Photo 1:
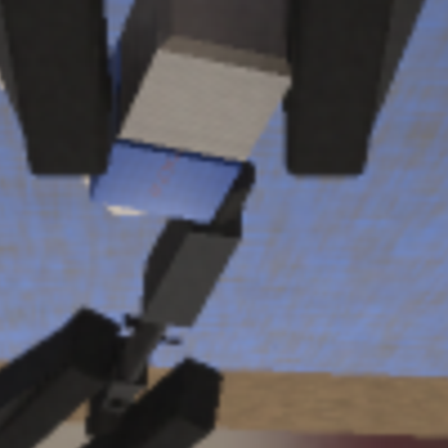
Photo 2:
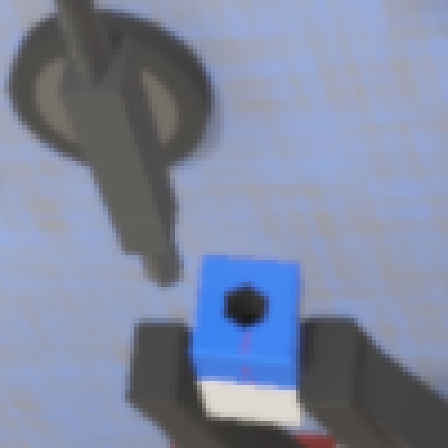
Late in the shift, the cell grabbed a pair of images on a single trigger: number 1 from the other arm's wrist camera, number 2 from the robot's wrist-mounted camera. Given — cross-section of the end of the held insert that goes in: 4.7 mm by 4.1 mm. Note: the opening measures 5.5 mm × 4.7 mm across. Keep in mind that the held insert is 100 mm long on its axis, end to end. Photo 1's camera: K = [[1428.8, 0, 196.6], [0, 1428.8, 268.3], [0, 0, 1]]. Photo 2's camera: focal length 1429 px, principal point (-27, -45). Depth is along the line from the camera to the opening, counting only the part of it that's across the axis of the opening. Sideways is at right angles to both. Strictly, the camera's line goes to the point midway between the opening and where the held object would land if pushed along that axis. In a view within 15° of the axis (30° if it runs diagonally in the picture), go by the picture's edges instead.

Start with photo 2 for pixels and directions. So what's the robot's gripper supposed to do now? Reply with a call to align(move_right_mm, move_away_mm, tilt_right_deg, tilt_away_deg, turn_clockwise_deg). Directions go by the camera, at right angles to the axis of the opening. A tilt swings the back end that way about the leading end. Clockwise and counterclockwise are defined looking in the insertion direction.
align(8.4, -5.3, 2, -13, 1)
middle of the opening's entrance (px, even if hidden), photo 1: (149, 161)
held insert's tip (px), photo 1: (235, 172)
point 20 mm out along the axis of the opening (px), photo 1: (98, 265)
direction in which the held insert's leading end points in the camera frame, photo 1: [0.20, -0.34, -0.92]
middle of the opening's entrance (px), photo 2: (245, 306)
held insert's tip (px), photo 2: (165, 273)
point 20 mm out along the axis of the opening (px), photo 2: (232, 236)
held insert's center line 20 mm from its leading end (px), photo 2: (131, 170)
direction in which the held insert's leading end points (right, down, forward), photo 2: [0.28, 0.72, 0.63]
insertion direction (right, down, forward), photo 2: [0.22, 0.57, 0.79]
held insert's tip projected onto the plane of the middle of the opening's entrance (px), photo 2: (167, 280)
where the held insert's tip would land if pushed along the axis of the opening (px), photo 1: (242, 159)
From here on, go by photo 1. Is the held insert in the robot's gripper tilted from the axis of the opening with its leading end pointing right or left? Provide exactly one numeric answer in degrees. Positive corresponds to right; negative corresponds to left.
-1
